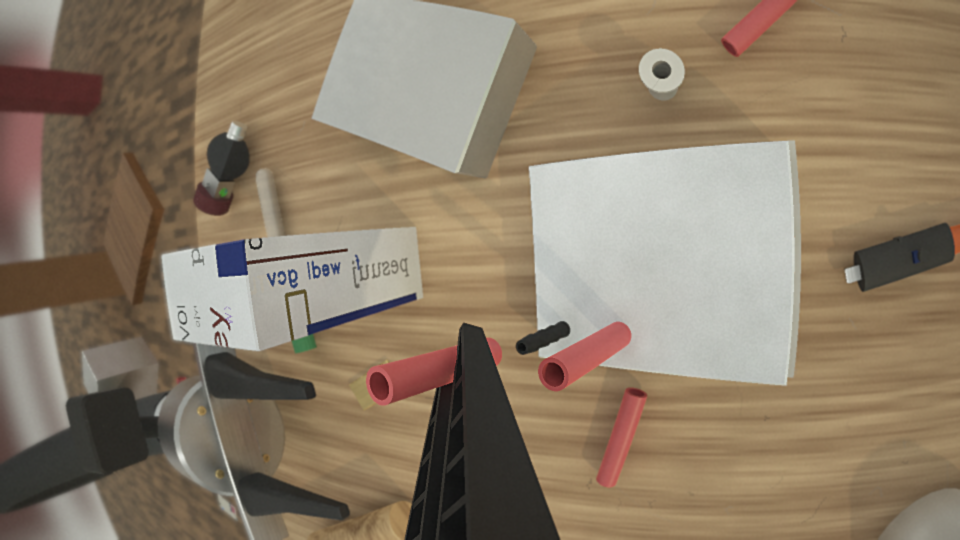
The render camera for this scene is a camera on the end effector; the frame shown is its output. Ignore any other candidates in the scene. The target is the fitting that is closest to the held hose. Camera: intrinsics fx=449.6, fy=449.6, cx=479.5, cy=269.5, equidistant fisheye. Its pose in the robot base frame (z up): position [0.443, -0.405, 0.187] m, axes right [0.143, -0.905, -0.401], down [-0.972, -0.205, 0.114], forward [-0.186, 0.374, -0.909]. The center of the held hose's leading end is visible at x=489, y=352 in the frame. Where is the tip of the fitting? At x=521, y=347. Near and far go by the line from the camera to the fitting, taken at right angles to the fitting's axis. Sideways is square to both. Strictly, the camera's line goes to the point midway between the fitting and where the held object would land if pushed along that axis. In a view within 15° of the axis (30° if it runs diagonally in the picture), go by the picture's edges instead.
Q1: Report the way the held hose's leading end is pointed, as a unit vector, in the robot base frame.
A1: [-0.03, -0.21, -0.98]
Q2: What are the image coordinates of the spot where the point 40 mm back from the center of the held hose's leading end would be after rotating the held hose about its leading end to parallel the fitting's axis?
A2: x=381, y=393
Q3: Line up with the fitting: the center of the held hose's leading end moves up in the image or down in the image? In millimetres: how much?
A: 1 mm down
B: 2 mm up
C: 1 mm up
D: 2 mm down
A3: D
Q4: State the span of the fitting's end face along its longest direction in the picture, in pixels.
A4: 15 px
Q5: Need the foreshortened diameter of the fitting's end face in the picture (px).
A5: 12 px
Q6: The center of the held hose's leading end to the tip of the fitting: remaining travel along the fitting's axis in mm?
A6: 12 mm
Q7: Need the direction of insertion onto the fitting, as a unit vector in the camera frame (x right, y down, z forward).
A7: [0.64, -0.11, 0.76]
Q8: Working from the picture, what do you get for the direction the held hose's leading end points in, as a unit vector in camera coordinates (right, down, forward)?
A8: [0.58, -0.03, 0.81]
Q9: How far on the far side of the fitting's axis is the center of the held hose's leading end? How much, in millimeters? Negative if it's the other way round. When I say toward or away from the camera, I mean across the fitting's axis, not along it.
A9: +2
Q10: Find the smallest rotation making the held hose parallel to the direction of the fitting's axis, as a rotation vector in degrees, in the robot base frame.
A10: [-3, -5, 1]
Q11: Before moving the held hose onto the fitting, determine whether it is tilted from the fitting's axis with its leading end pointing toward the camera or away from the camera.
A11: Away
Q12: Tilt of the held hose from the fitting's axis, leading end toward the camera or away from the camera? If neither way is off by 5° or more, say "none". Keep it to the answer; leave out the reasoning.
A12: Away
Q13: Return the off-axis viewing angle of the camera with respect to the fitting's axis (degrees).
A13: 38°
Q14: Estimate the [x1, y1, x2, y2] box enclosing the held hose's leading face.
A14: [477, 337, 502, 367]
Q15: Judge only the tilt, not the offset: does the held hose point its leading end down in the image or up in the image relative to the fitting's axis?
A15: Down
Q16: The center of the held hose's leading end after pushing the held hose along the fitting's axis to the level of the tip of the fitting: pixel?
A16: x=513, y=342
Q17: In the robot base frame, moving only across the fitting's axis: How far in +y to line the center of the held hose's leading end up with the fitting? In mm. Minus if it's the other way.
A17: -3
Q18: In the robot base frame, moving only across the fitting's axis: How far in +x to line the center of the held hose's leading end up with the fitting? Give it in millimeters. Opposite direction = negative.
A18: 0
